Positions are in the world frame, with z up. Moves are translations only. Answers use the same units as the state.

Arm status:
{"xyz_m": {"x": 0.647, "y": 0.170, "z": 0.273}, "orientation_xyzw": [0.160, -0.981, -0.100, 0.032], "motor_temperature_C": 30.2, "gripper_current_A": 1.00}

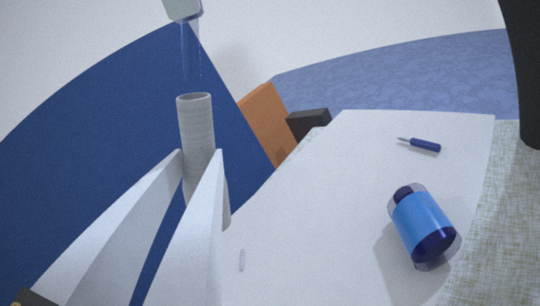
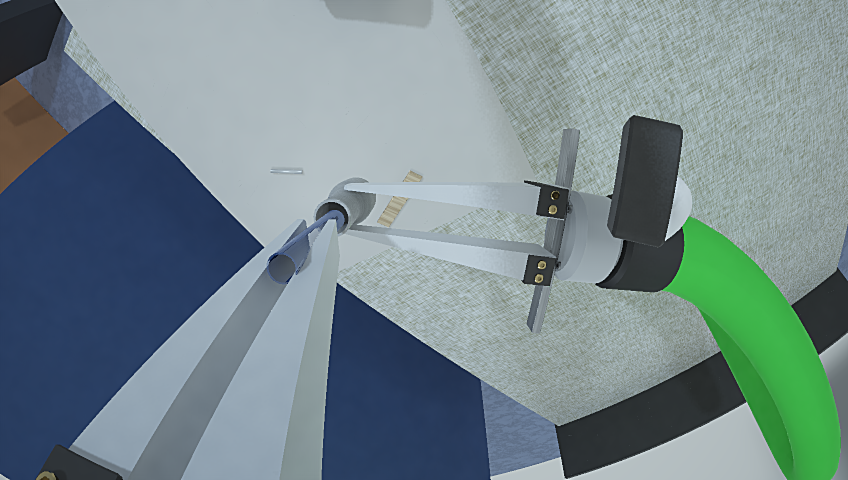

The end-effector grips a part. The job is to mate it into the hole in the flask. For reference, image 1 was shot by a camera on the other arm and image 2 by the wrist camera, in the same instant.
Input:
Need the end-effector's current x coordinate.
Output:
0.647 m

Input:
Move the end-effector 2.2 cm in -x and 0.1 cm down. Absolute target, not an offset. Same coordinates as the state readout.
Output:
{"x": 0.625, "y": 0.170, "z": 0.272}
